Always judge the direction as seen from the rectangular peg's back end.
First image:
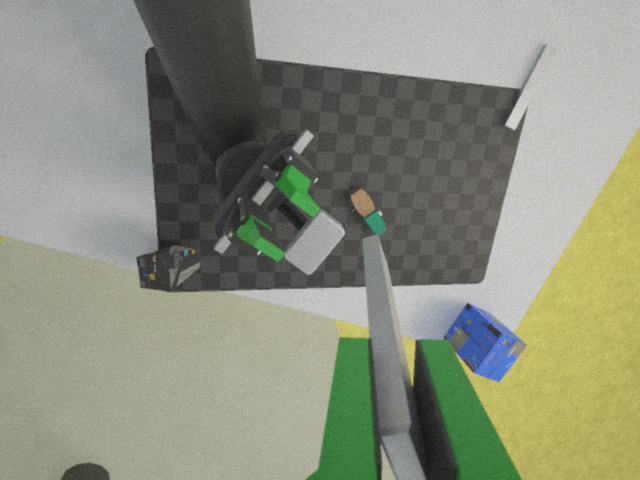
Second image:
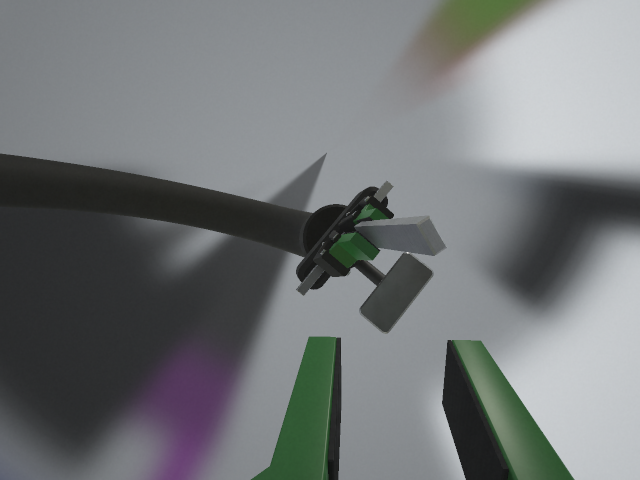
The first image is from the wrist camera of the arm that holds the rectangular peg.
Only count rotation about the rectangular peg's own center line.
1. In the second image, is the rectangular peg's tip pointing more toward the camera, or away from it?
toward

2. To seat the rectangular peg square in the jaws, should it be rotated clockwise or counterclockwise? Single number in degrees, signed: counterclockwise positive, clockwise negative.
-18
